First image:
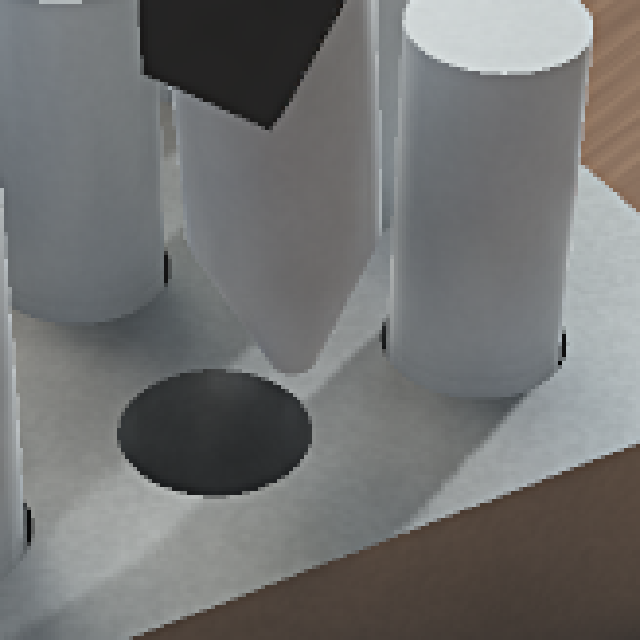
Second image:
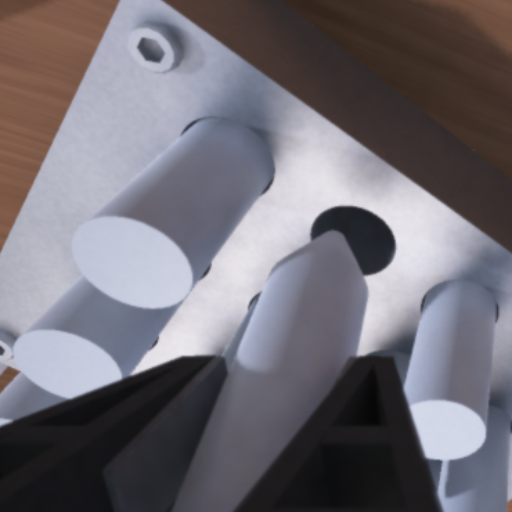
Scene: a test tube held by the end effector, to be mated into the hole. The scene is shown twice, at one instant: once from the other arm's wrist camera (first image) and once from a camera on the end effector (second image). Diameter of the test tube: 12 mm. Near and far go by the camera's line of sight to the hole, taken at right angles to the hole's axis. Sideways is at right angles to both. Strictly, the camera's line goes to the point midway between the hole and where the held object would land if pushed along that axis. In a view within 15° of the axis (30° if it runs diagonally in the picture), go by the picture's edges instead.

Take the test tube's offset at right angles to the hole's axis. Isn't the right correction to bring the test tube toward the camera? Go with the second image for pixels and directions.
No

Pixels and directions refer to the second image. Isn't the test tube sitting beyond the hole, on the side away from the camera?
No

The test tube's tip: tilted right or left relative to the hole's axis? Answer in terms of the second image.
Left

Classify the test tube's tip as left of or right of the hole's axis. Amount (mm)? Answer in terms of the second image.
Left, 3 mm
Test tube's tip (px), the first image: x=293, y=358
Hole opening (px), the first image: x=215, y=431
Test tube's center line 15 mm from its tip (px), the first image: x=280, y=170
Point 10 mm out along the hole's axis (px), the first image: x=214, y=310
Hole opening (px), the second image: x=353, y=242
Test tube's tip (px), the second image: x=334, y=239
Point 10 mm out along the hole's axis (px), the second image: x=336, y=281
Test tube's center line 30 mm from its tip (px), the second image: x=282, y=412
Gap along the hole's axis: 8 mm
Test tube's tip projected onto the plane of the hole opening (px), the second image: x=347, y=211
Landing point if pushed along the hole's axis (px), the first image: x=291, y=449

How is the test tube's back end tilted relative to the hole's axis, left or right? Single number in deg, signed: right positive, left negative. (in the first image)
-4

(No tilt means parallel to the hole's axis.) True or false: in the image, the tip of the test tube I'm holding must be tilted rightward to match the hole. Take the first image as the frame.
False
